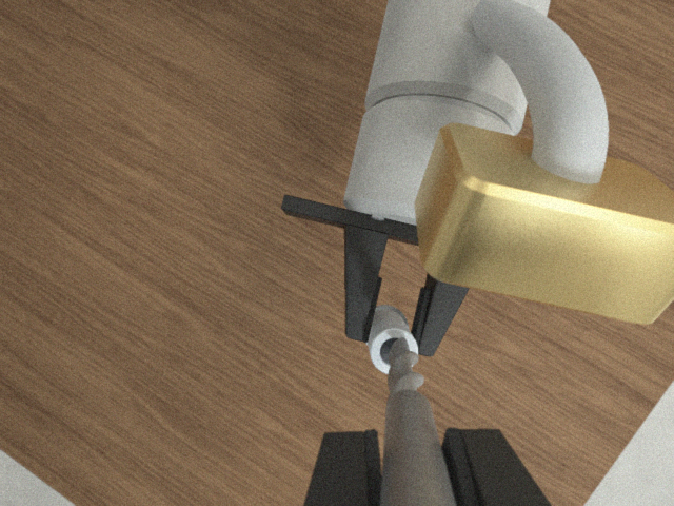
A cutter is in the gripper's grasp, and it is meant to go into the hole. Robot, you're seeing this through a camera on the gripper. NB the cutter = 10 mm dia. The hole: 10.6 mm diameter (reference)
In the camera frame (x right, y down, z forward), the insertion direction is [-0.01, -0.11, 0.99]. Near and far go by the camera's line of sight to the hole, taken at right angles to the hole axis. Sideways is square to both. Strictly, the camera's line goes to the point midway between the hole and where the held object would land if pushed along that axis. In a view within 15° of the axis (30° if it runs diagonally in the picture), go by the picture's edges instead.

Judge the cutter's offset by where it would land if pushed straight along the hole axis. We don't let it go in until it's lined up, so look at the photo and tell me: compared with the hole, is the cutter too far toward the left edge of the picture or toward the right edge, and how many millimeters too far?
Toward the right edge, 3.1 mm
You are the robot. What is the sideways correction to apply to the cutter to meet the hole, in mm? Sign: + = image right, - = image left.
-3.1 mm
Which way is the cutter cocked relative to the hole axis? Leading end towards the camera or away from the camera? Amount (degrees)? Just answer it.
10° away
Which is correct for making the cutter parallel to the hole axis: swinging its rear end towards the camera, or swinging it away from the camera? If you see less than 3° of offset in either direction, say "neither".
Away
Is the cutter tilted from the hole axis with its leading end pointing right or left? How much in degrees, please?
5° right
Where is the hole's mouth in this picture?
(394, 352)
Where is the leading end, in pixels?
(402, 350)
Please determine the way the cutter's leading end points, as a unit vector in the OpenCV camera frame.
[0.14, 0.01, 0.99]
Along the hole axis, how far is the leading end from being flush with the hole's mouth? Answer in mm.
2.1 mm
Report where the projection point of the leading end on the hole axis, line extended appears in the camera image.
(395, 354)
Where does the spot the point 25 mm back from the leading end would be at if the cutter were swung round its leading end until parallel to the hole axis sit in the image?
(416, 379)
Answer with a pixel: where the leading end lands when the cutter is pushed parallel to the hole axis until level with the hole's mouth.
(401, 348)
